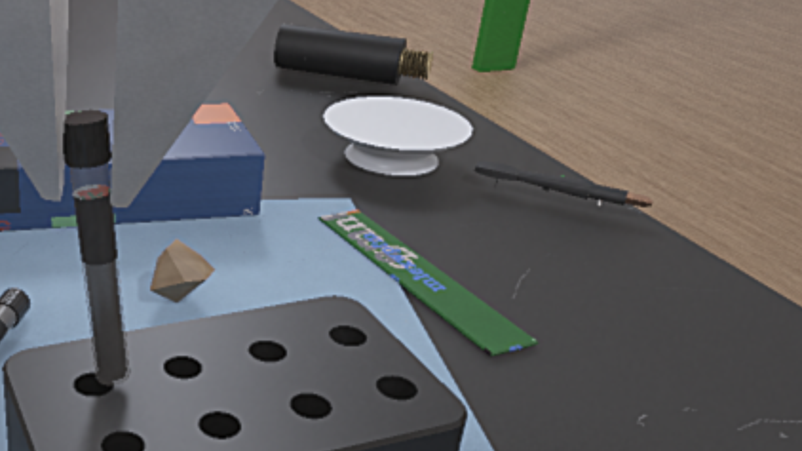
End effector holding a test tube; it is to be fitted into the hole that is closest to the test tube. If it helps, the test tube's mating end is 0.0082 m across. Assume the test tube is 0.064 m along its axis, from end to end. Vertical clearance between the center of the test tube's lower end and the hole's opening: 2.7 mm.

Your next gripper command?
Swing the test tube's tail end 6 degrees right and 5 degrees closer to the camera, pivoting on its tip. Shift the test tube 5 mm left and 1 mm farther from the camera. Then guide it straight in.
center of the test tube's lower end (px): [113, 376]
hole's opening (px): [93, 384]
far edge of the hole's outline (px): [93, 372]
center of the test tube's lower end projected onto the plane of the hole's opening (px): [113, 385]
